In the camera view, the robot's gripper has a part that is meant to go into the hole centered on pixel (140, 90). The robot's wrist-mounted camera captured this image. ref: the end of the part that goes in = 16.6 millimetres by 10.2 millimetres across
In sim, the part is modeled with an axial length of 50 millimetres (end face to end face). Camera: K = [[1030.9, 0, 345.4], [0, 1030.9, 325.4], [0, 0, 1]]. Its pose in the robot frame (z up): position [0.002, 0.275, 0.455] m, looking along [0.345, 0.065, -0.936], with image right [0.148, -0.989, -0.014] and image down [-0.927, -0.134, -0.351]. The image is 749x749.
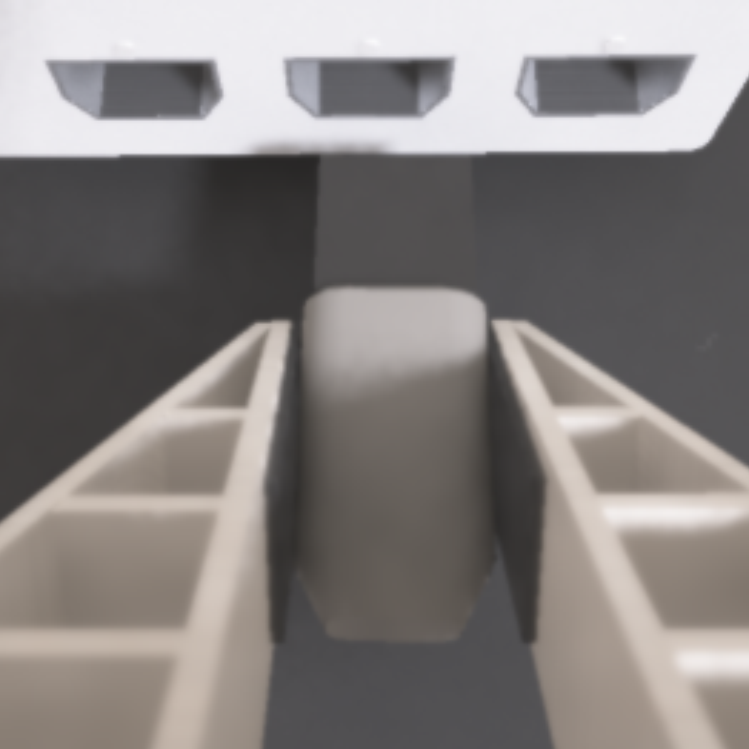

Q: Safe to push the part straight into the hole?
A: No. Swing the part's back end 2° right and 8° farther from the camera, pivoting on its tip. Shift the part 29.1 mm left and 1.6 mm closer to the camera. Then slide it straight in.

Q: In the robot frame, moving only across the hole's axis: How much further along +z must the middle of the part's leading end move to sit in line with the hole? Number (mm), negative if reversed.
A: 4.5

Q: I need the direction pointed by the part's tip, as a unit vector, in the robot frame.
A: [0.98, 0.12, -0.14]

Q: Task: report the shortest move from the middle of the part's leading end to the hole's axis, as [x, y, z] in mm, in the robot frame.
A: [-4.3, 28.5, 4.5]

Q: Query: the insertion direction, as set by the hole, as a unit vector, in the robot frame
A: [0.99, 0.15, 0.00]

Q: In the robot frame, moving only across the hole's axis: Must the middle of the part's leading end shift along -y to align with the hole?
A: No
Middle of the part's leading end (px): [394, 182]
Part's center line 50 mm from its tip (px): [393, 626]
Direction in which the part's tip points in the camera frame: [0.02, -0.88, 0.48]
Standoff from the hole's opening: 9.5 mm
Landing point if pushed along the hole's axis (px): [392, 110]
